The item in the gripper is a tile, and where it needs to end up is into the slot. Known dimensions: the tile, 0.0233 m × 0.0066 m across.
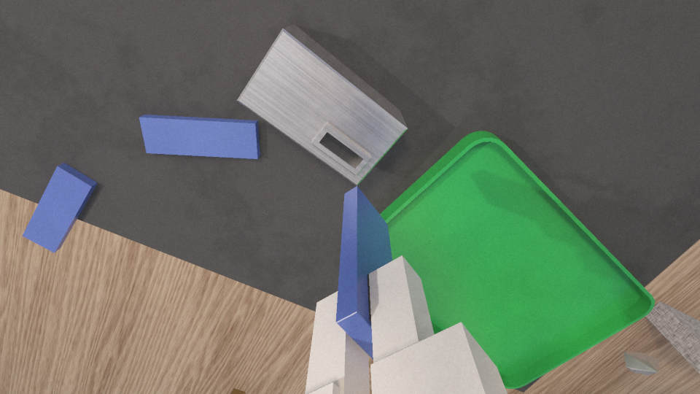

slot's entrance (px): (341, 150)
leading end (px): (366, 209)
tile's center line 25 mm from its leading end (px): (367, 242)
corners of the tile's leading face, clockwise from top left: (344, 193), (357, 185), (387, 224), (375, 231)
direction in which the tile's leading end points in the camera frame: [0.02, -0.46, 0.89]
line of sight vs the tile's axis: 30°
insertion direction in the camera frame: [0.01, -0.45, 0.89]
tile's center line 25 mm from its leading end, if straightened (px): (368, 242)
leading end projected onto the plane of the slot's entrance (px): (364, 170)
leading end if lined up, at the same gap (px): (338, 186)

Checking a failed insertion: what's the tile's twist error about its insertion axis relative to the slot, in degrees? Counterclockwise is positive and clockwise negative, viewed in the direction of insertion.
-16°

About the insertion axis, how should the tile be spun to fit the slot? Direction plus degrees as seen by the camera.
CCW 16°

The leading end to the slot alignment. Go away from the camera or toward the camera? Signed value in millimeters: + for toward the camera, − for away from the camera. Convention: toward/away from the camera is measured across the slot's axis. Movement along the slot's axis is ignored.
11
